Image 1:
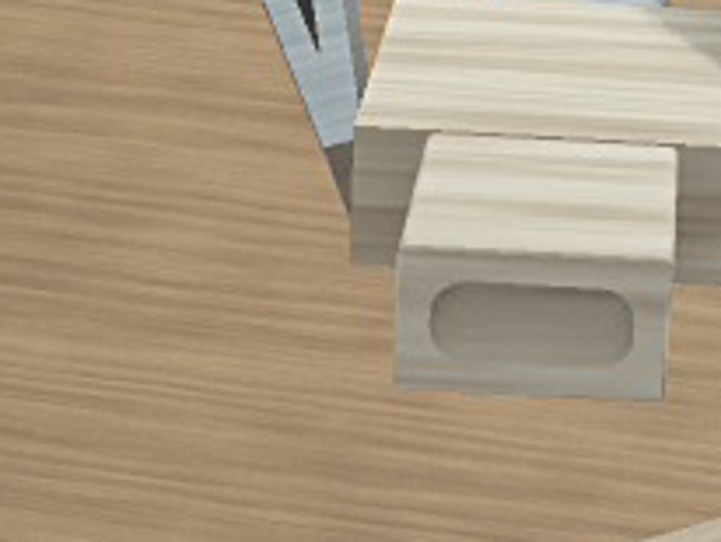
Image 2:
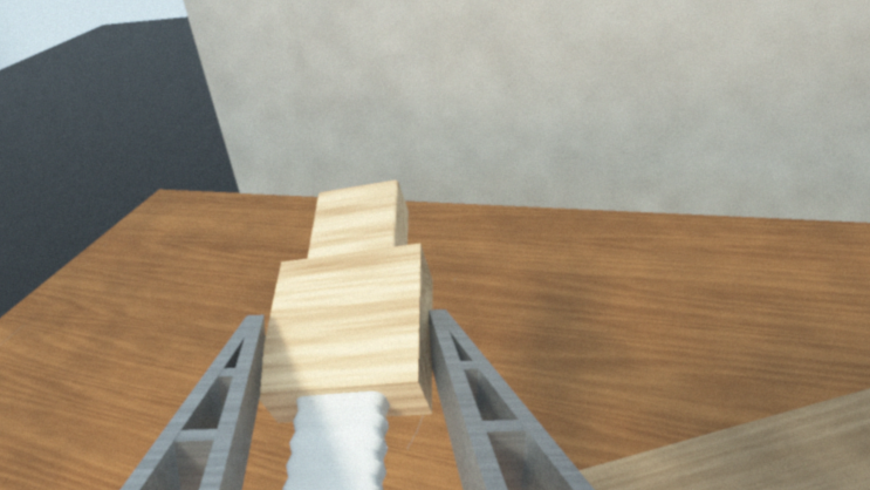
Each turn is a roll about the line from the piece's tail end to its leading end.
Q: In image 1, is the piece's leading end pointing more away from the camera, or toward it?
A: toward
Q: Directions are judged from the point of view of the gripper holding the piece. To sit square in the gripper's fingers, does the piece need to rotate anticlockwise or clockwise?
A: clockwise
